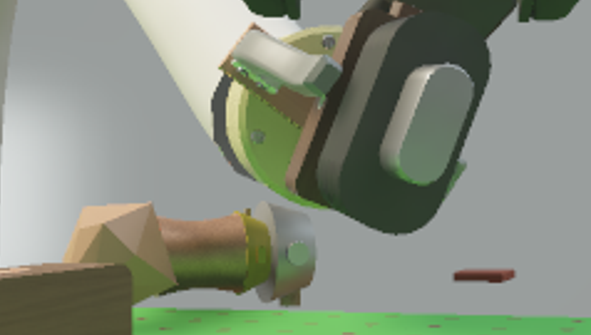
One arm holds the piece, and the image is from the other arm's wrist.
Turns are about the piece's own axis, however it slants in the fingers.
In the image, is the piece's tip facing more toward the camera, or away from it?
Toward
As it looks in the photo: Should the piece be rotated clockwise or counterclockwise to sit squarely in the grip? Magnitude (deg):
Clockwise, 15°
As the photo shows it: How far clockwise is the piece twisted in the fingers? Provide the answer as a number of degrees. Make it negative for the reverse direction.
-15
